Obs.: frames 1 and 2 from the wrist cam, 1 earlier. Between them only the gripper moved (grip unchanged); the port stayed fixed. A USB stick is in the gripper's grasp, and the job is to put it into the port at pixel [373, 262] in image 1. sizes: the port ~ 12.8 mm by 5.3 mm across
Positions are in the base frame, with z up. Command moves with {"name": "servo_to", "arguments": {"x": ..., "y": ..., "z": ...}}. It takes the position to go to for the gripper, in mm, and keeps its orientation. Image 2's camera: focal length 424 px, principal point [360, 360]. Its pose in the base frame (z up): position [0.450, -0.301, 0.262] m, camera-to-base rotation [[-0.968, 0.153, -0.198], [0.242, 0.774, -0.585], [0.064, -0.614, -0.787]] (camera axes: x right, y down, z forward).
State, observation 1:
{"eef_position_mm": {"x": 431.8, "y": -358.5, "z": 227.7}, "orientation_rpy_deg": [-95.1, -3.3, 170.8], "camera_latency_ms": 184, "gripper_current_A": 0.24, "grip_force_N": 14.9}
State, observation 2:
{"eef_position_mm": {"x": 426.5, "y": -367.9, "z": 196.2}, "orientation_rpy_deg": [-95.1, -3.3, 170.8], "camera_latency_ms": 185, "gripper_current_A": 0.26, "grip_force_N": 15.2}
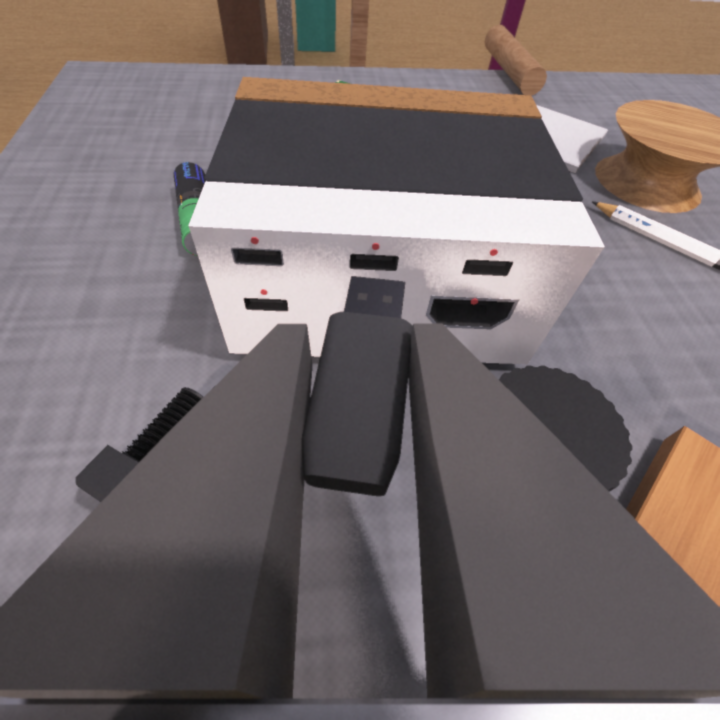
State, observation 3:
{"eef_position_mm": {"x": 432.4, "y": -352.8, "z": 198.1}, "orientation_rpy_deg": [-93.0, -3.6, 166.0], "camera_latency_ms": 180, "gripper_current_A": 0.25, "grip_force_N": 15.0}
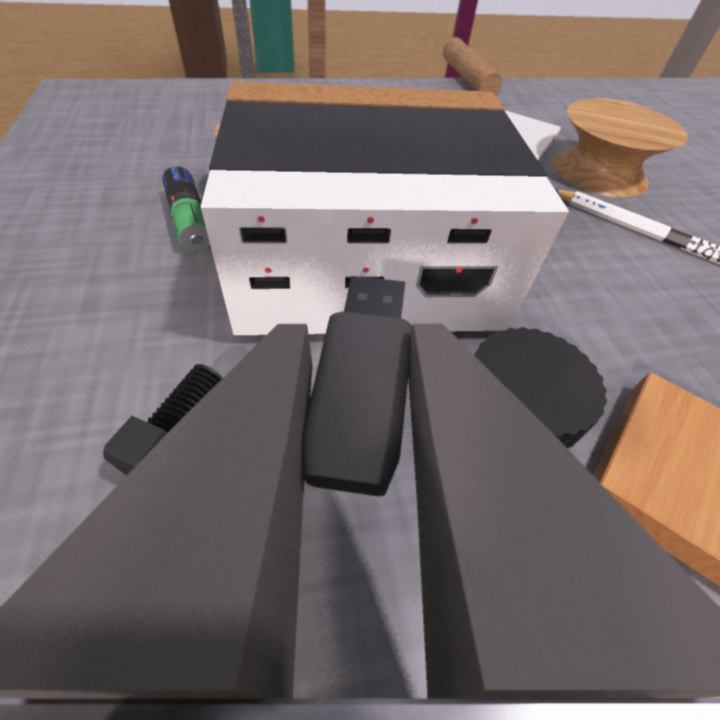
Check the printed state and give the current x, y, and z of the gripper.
{"x": 432.4, "y": -352.8, "z": 198.1}
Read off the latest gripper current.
0.25 A
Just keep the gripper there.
{"name": "servo_to", "arguments": {"x": 432.4, "y": -352.8, "z": 198.1}}
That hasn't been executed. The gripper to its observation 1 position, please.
{"name": "servo_to", "arguments": {"x": 431.8, "y": -358.5, "z": 227.7}}
